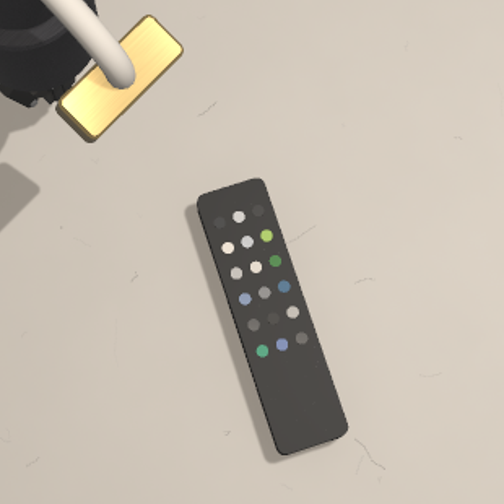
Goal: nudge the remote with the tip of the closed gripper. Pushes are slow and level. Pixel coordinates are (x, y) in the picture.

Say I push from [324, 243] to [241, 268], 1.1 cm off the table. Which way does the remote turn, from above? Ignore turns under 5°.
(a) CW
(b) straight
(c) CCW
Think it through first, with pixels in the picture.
In the picture, it goes mostly left.
The center of mass is at [270, 314].
The push's line passes above the center of mass.
Pushing left, above the center of mass, turns it counterclockwise.
Answer: c
